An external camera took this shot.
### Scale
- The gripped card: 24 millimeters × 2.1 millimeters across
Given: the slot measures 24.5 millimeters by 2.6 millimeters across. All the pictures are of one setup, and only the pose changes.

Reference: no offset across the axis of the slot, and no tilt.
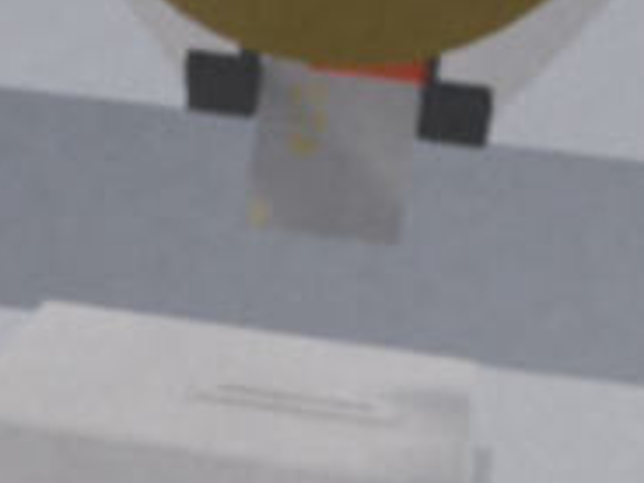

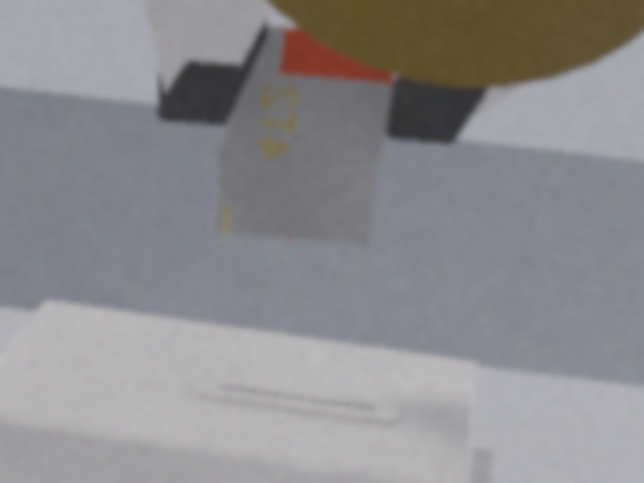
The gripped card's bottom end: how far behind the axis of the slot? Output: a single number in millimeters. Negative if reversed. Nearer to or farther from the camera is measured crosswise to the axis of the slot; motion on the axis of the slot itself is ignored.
-3.3

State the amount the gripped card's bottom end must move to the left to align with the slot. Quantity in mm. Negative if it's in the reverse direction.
-4.6

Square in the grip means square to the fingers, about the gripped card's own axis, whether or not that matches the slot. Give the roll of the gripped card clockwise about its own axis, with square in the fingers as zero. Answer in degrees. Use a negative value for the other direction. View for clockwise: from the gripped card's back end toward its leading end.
0.0

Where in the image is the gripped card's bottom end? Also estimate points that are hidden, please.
[288, 237]

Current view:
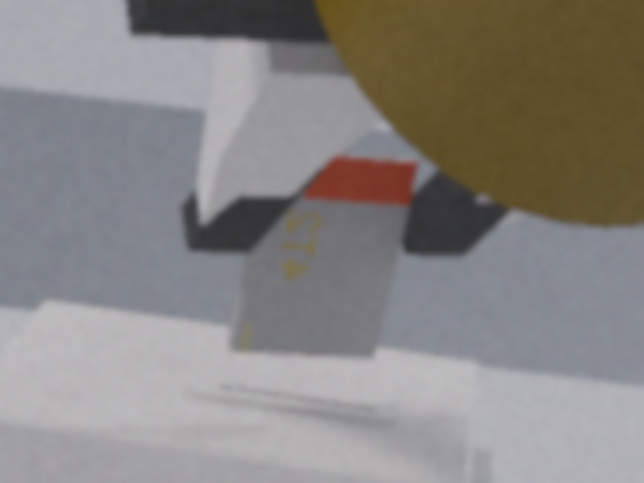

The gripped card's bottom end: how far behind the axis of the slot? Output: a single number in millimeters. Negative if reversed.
-5.4

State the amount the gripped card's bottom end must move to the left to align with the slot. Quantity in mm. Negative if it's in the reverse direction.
-0.3

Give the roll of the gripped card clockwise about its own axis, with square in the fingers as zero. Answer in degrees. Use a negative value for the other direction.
+0.2

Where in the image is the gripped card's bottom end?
[300, 354]
